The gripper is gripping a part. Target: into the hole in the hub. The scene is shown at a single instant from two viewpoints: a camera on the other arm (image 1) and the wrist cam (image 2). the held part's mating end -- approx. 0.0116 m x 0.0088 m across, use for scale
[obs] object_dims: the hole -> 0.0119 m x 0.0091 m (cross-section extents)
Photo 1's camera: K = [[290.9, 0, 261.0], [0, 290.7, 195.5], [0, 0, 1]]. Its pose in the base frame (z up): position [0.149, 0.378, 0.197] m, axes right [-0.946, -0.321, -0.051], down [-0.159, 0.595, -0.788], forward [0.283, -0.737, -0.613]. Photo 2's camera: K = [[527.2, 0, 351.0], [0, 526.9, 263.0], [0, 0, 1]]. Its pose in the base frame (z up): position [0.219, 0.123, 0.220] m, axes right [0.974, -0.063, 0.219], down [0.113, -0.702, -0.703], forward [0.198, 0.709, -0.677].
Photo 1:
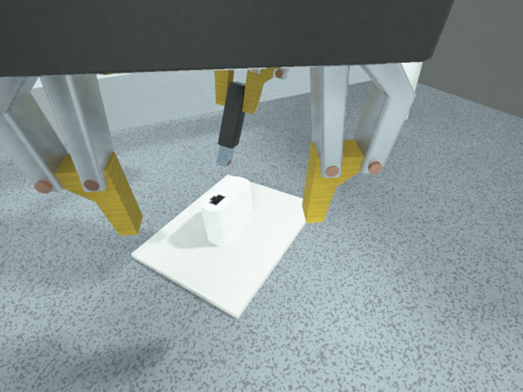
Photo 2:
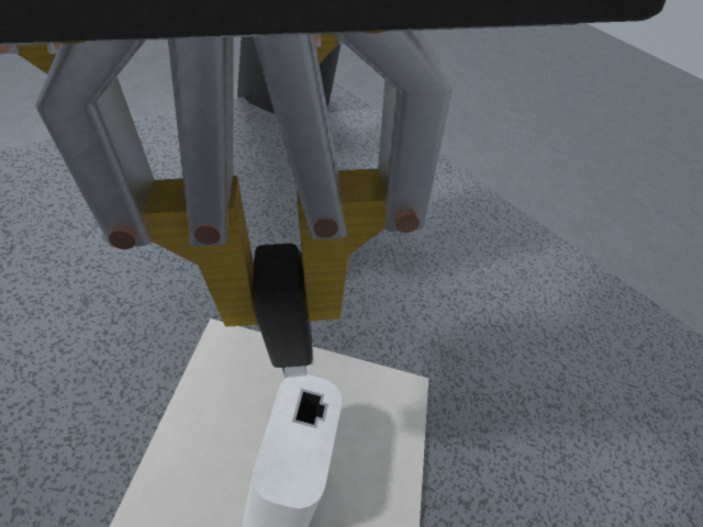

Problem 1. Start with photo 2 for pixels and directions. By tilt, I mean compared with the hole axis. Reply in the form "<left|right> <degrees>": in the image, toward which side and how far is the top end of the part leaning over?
left 7.8
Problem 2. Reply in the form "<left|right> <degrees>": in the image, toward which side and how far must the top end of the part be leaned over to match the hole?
right 7.8
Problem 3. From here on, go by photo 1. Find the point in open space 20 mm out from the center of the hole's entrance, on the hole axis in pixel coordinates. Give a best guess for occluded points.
(213, 179)
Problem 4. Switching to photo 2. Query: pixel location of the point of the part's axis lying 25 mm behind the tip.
(288, 326)
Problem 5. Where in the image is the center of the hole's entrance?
(308, 407)
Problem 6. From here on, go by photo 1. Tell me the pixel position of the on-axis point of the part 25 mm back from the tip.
(231, 130)
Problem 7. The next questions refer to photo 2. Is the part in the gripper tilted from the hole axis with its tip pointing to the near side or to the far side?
far side
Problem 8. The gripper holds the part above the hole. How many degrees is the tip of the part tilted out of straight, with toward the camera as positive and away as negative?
-18.5°
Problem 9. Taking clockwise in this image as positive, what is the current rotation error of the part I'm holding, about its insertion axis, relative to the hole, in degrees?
-16.3°
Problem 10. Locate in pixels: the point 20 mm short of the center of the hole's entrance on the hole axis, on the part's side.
(318, 376)
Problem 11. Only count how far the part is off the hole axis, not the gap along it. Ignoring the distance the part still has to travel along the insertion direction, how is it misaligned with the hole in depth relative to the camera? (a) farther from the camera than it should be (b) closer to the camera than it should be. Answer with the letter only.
b
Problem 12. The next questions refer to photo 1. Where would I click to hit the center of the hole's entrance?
(217, 199)
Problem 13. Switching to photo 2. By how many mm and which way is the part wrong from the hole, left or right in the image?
8.6 mm left
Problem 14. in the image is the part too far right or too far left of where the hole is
too far left
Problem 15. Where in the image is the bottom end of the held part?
(295, 358)
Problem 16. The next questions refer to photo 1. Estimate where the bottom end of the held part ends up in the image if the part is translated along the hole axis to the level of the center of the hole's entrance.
(229, 199)
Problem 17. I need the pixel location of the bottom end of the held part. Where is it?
(224, 163)
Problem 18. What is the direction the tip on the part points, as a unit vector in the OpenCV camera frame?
[-0.23, 0.87, 0.43]
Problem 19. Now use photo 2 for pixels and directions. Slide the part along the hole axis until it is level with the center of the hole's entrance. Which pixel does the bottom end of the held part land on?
(281, 413)
